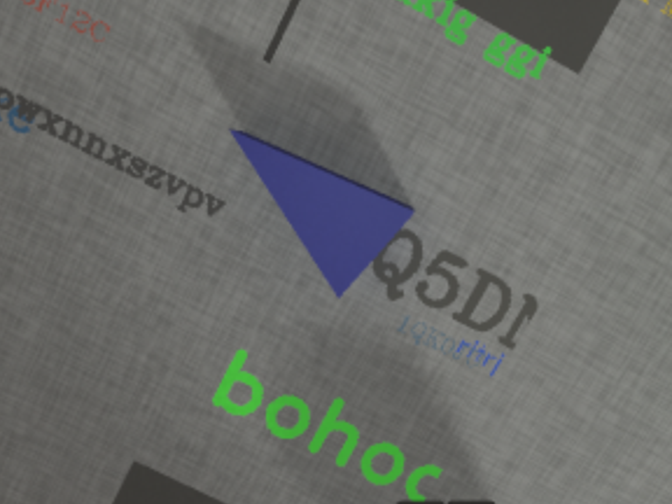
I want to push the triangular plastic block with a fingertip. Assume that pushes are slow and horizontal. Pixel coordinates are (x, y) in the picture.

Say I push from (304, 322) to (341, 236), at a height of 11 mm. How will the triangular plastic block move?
It slides, and turns counterclockwise by about 30° (seen from above).
